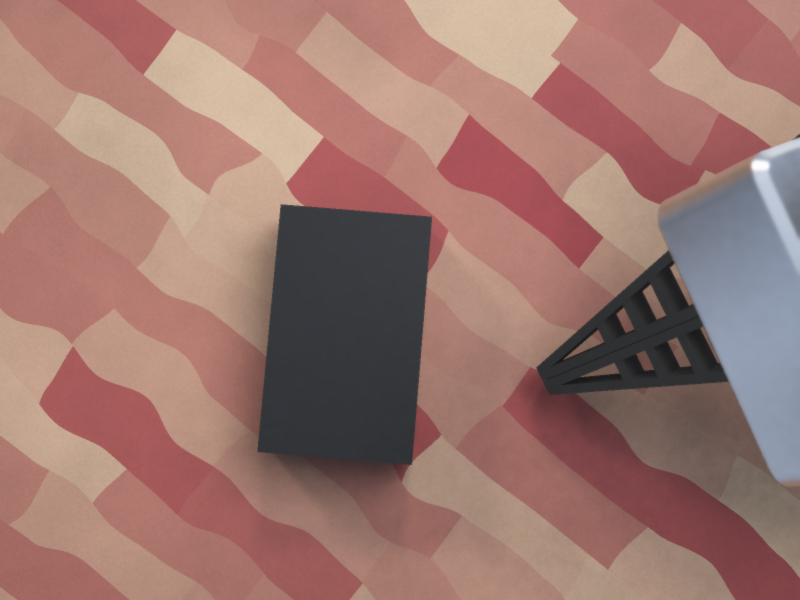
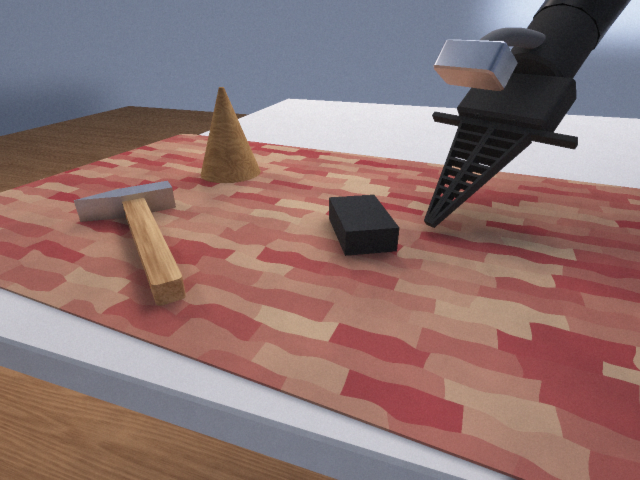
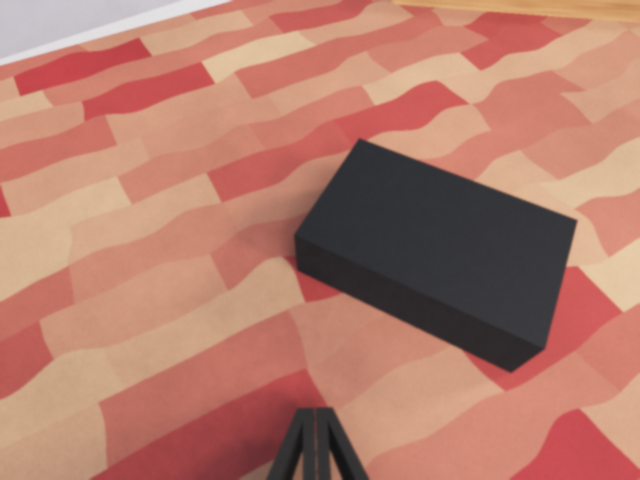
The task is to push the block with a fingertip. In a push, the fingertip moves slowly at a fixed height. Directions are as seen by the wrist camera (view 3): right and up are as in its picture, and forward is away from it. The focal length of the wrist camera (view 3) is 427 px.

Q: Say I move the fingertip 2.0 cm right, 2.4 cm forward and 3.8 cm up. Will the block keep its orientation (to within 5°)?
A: No

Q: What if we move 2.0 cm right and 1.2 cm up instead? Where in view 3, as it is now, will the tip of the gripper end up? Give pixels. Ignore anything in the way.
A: (395, 370)

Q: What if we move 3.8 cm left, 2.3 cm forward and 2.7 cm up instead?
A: (191, 298)
